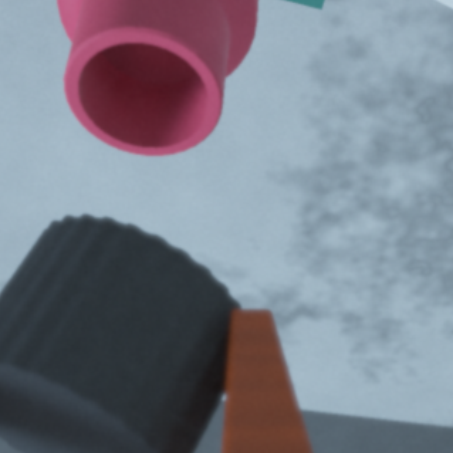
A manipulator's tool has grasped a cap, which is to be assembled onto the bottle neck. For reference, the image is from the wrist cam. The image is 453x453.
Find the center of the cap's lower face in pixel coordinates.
[145, 295]

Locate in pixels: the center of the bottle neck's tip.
[143, 98]

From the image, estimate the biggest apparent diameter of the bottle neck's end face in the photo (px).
156 px

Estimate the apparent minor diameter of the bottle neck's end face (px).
120 px

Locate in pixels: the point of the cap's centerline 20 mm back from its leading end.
[73, 415]

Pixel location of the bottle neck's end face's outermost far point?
[136, 154]

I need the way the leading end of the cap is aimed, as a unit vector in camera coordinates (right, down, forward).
[0.37, -0.79, 0.48]

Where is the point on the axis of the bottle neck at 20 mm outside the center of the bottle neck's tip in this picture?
[129, 183]

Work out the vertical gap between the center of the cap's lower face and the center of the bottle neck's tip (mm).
42.1 mm

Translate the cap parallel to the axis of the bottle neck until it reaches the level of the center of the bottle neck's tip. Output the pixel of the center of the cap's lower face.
[173, 98]

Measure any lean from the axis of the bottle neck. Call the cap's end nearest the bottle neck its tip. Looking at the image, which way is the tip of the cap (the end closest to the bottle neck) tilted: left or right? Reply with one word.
right

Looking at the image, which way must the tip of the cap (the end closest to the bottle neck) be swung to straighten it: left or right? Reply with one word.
left

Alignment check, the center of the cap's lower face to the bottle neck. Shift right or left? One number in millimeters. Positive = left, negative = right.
4.6

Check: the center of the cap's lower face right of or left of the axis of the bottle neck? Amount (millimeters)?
Right, 4.6 mm

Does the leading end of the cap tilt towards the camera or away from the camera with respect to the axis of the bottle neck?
Towards
